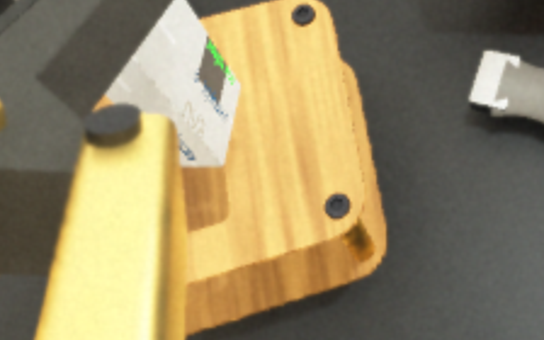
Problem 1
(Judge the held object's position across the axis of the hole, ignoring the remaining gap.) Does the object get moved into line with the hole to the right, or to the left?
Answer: left
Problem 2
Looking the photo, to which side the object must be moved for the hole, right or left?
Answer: Left
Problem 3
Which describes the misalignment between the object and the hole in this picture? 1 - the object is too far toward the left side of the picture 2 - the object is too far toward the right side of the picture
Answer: 2
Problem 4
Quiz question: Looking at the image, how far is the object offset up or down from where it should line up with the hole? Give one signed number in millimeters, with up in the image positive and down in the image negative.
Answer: +4.2 mm
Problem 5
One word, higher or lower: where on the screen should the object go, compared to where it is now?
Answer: lower
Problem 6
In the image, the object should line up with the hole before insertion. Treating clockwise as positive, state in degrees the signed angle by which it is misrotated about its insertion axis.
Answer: +18°
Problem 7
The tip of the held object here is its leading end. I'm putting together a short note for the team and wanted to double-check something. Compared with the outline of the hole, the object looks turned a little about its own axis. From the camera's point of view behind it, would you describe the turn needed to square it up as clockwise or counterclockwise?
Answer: Counterclockwise
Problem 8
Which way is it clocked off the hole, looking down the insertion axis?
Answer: Clockwise
